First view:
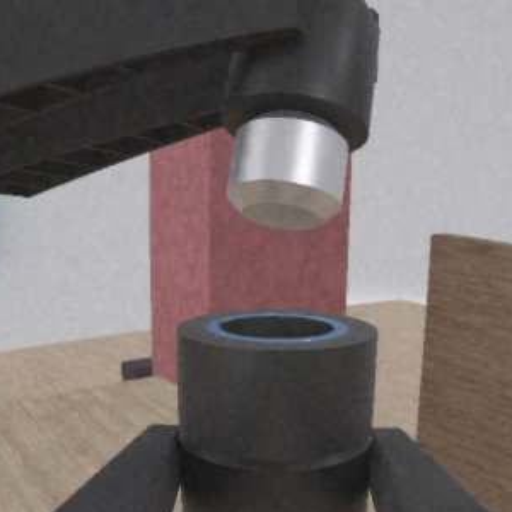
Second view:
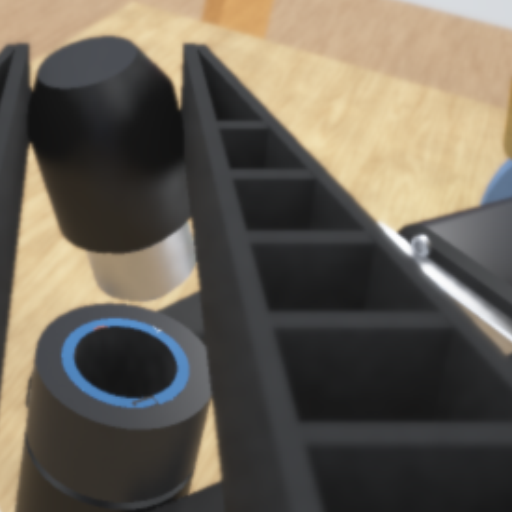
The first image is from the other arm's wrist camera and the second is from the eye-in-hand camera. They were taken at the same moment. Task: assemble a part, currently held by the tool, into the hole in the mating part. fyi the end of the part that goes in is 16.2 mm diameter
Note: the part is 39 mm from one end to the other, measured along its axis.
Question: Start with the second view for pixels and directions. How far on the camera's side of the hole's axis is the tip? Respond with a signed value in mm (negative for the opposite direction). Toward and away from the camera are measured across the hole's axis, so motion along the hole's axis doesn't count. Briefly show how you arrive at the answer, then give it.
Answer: The second view: tip at [148, 275], hole at [125, 360]
The first view: tip at [281, 217], hole at [277, 326]
Let g be the gap along the axis, d the offset away from the second view's camera, and s the offset to the right in the second view
s ≈ 1.1 mm
In the second view it looks 13.1 mm out along the axis: 0.76 g + 0.65 d = 13.1
In the first view it looks 15.4 mm out along the axis: 0.98 g - 0.12 d - 0.16 s = 15.4
Solving: g = 16.1 mm, d = 1.4 mm
So: -1.4

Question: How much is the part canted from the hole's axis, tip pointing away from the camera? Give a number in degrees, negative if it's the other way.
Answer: 8

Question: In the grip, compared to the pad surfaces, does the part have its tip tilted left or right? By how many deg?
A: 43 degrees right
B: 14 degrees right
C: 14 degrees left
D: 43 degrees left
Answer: B

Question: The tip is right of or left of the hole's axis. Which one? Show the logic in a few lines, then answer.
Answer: Tip at [148, 275], hole at [125, 360]
Gap along the axis ≈ 16.0 mm
Pushed straight in, it lands at [133, 356]
Its miss has a component of 7.0 px right
Scale that way ≈ 6.19 px/mm
Offset = 7.0 / 6.19 = 1.1 mm
So: Right
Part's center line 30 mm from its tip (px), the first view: [308, 37]
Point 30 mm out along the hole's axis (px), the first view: [281, 119]
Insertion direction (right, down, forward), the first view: [-0.02, 0.95, 0.31]
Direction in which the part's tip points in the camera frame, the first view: [-0.13, 0.99, -0.05]
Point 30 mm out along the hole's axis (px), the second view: [154, 202]
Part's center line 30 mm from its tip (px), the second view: [102, 115]
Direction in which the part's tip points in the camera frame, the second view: [0.24, 0.85, 0.47]
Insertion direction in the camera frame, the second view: [-0.13, 0.90, 0.41]
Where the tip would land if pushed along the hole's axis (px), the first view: [279, 329]

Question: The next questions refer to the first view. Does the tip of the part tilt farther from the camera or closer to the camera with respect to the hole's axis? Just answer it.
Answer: Closer

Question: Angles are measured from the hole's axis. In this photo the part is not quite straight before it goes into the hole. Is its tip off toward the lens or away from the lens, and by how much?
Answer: Toward the lens, 21°
